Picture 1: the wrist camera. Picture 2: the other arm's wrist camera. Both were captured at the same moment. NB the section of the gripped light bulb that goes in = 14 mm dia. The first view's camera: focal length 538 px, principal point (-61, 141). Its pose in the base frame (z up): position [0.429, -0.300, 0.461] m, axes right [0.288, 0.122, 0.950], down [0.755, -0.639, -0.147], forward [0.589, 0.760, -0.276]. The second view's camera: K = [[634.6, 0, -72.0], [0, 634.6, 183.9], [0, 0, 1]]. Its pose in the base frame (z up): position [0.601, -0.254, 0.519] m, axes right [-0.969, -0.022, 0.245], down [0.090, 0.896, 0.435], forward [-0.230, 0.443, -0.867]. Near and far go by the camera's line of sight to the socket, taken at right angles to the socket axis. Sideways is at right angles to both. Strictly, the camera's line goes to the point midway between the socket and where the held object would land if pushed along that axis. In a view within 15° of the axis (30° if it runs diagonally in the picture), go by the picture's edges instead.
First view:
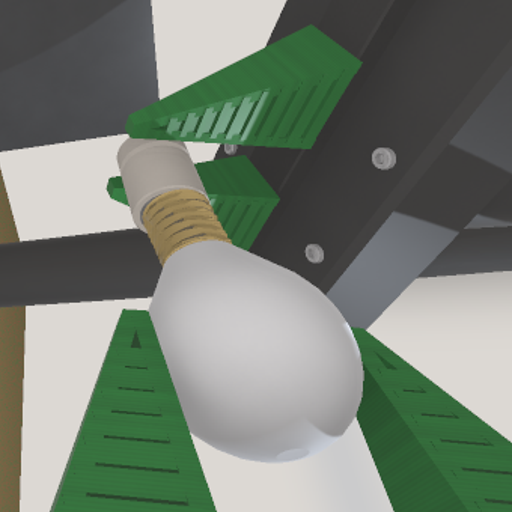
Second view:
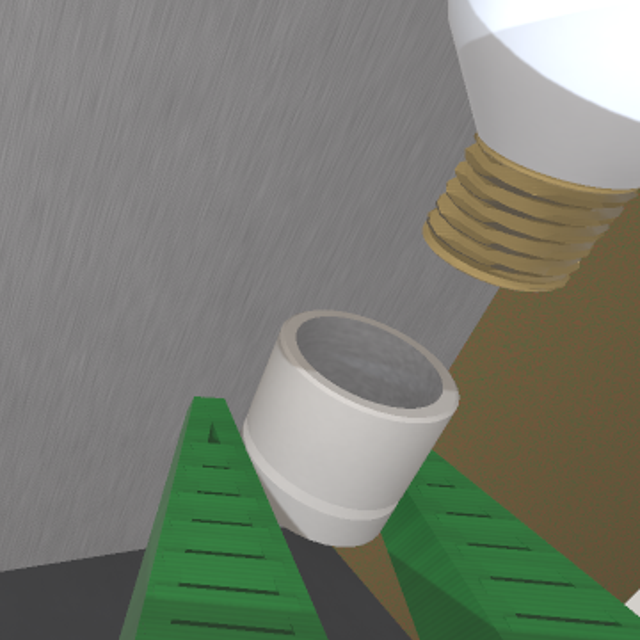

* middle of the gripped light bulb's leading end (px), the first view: (174, 210)
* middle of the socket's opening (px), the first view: (171, 213)
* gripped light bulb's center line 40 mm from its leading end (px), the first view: (266, 399)
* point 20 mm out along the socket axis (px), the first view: (195, 281)
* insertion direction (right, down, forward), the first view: [0.08, -0.63, 0.77]
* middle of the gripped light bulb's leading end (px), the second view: (488, 253)
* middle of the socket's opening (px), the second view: (366, 358)
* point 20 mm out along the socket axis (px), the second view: (438, 213)
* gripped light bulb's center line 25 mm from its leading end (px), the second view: (627, 50)
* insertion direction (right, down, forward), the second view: [-0.03, 0.87, 0.48]
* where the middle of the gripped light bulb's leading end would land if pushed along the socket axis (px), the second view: (445, 330)
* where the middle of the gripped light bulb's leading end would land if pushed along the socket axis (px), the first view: (160, 172)
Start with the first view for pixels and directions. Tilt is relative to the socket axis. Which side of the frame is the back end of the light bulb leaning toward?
Right
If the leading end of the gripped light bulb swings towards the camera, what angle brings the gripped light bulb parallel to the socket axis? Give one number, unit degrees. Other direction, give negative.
-3
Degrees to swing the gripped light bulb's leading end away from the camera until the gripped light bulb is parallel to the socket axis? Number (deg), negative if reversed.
+3
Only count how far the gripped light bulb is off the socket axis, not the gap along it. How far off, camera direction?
14.2 mm too close to the camera.
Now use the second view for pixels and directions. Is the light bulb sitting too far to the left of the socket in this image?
No
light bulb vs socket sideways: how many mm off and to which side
5.4 mm, right
